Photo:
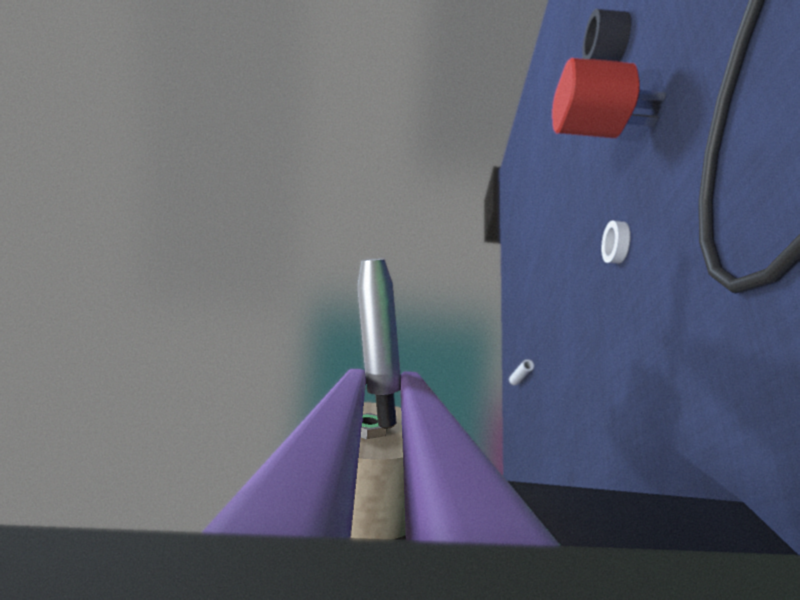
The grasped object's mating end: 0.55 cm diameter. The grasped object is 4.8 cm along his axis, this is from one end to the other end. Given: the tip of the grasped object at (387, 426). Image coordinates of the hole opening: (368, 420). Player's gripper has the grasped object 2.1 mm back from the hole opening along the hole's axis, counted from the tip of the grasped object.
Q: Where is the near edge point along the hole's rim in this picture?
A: (368, 424)
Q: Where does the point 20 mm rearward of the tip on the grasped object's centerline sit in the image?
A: (381, 358)
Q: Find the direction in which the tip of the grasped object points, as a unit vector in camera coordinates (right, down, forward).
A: [0.08, 0.99, 0.13]
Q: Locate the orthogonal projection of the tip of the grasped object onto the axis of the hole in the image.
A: (369, 414)
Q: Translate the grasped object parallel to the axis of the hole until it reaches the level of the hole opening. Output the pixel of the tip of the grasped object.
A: (387, 433)
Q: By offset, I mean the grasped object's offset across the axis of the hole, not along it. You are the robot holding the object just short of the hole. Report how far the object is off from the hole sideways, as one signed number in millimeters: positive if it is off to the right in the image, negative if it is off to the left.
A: +5.6 mm
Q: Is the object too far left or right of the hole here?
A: right
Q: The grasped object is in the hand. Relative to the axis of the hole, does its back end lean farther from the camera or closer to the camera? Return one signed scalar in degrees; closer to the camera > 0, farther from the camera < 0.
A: -4
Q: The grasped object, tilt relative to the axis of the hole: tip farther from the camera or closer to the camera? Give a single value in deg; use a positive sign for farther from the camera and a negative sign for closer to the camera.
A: -4
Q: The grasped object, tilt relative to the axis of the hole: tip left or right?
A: Right
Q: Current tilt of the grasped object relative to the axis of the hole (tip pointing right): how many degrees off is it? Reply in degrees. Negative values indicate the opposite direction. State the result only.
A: 10
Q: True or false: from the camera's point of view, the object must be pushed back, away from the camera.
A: True
